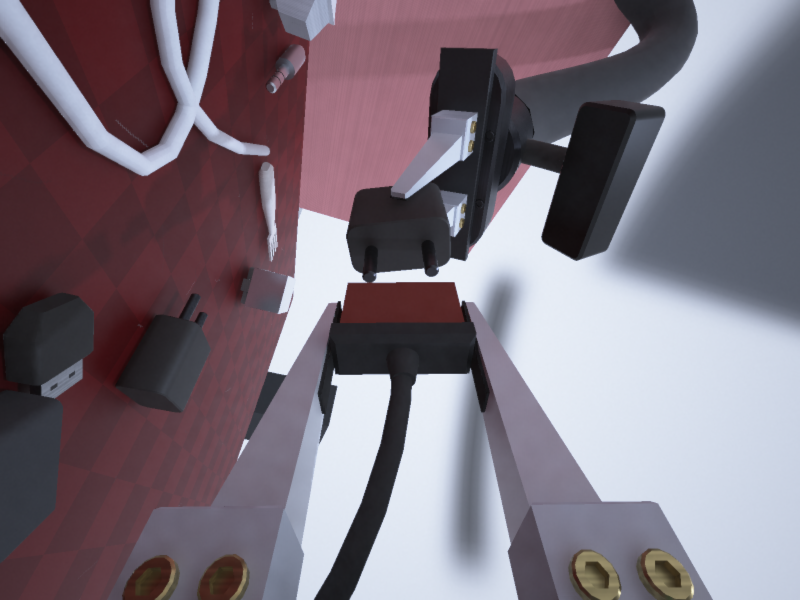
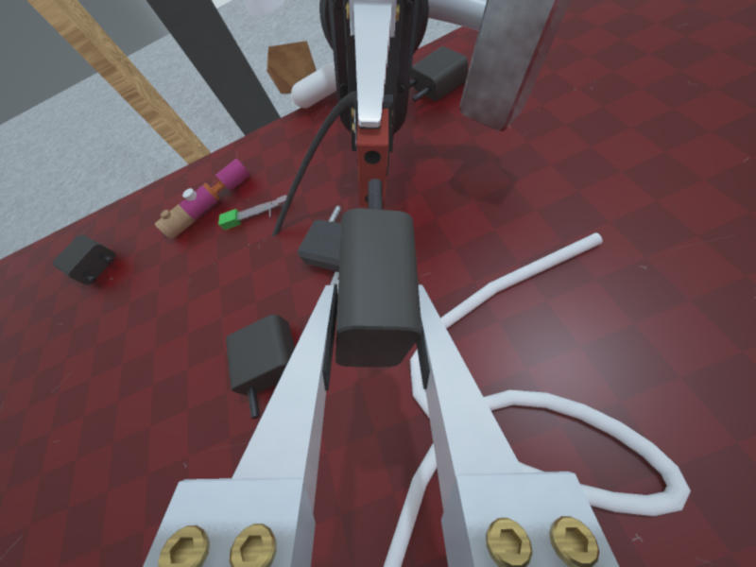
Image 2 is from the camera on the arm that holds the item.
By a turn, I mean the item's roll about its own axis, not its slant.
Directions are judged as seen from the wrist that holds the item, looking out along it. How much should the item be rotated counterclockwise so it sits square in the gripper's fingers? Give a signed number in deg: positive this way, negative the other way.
6

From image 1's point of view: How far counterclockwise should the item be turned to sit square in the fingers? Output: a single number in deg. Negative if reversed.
-6

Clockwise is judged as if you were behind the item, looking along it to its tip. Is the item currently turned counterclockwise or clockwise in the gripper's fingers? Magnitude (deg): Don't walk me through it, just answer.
clockwise, 6°
